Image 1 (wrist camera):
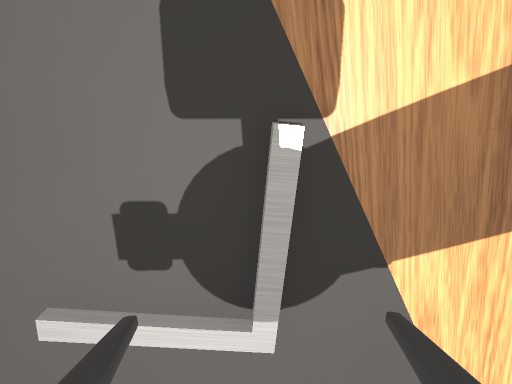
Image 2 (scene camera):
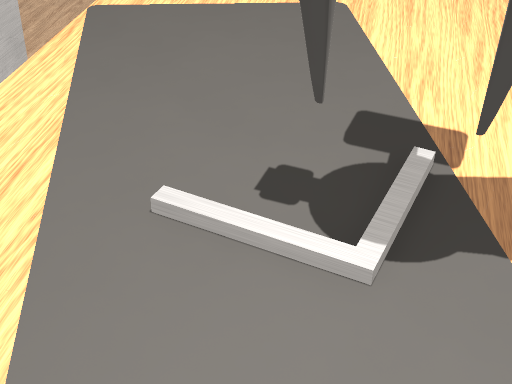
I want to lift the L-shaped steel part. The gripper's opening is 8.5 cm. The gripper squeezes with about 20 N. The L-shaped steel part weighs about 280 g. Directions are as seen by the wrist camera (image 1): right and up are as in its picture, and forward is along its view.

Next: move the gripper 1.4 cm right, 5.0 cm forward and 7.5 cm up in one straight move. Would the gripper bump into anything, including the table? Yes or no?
Yes
